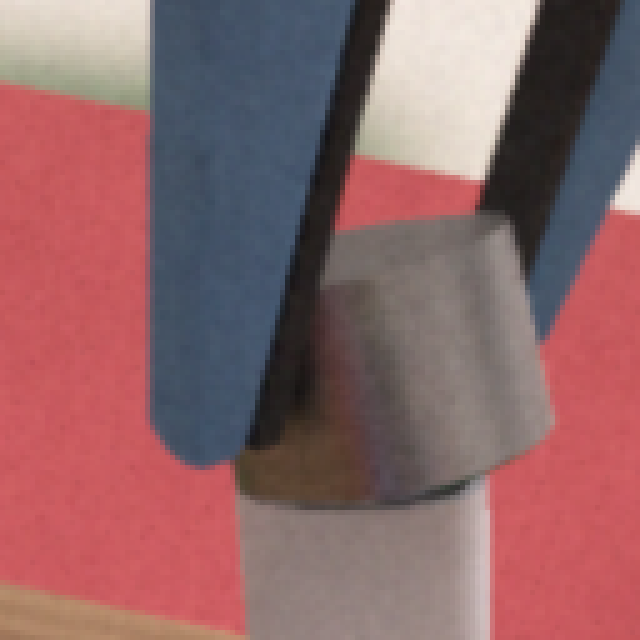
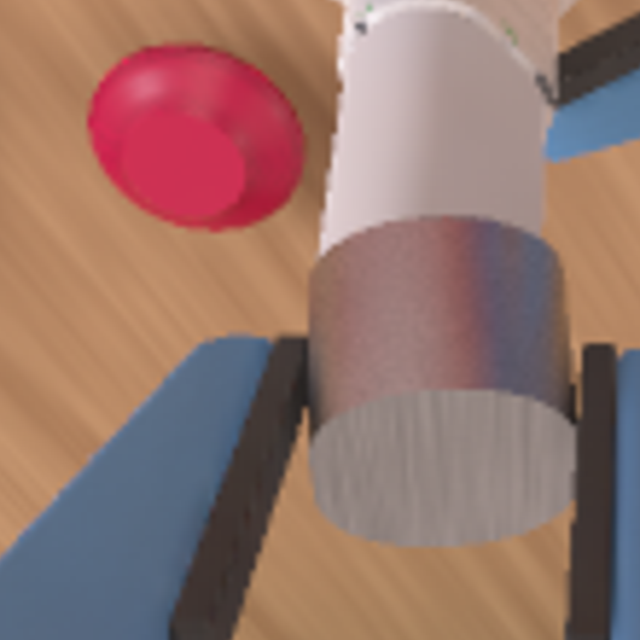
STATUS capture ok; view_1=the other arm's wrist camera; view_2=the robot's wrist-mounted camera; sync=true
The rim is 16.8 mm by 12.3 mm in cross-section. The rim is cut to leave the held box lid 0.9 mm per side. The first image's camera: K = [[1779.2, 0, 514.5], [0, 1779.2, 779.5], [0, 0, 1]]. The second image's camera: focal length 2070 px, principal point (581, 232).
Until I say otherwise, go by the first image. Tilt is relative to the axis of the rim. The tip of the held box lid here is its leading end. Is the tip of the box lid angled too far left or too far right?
Too far right
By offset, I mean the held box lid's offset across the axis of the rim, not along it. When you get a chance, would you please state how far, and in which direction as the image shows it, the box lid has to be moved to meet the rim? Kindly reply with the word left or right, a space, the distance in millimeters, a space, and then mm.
left 2.2 mm
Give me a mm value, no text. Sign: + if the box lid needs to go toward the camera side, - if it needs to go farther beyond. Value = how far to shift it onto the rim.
-3.7
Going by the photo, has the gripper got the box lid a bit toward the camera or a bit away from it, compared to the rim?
A bit toward the camera, 3.7 mm.
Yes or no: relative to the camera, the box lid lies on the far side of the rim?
No
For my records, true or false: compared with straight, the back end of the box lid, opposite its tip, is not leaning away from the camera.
False
